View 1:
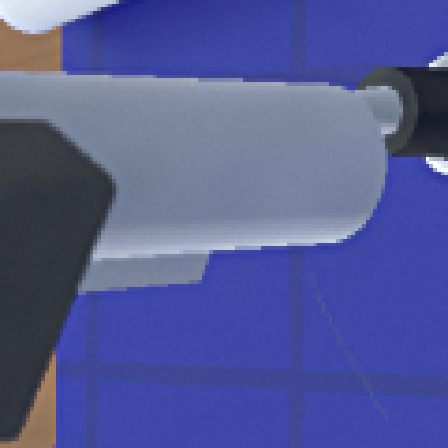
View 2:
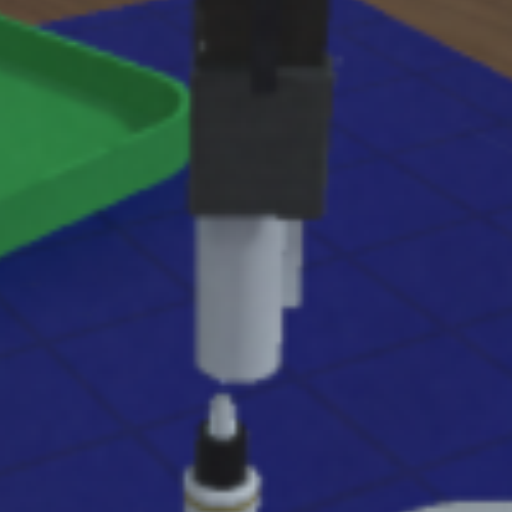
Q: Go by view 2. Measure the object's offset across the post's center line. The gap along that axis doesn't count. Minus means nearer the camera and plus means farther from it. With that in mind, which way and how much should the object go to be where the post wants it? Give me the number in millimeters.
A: -4.8 mm
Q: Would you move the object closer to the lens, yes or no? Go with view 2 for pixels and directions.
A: Yes
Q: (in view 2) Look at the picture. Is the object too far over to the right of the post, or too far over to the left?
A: right
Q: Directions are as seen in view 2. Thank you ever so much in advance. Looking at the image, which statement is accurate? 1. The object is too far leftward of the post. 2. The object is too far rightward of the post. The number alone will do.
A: 2
